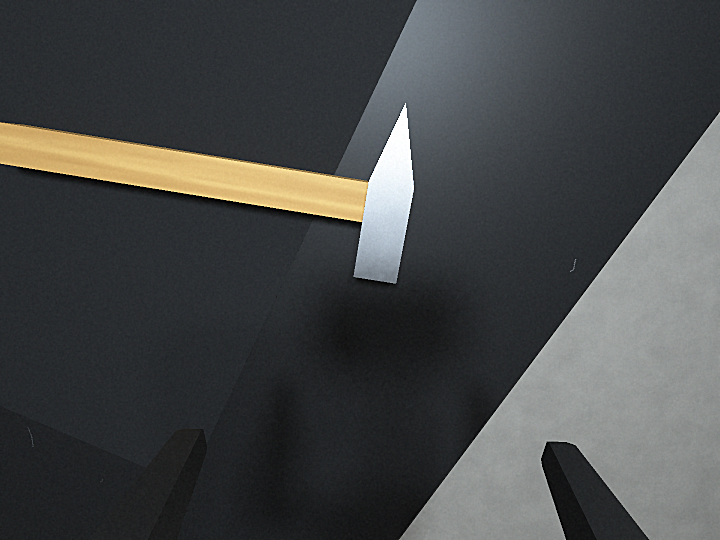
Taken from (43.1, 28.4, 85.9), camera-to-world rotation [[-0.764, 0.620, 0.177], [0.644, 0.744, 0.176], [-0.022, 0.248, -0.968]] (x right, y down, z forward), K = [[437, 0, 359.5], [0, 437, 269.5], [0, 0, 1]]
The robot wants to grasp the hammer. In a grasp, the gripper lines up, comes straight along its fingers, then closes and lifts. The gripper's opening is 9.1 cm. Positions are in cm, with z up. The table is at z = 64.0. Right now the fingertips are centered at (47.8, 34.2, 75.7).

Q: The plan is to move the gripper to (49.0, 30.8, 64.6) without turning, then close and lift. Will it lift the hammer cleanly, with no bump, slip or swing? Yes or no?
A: No

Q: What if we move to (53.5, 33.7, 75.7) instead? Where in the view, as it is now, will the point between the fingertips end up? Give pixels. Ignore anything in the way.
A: (210, 538)

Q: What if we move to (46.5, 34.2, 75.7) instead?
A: (412, 416)

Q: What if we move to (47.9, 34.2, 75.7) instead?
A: (369, 447)

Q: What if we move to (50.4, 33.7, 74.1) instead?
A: (297, 444)

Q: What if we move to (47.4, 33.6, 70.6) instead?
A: (369, 342)

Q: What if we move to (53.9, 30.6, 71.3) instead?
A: (187, 393)

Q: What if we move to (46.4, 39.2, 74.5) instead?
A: (510, 502)
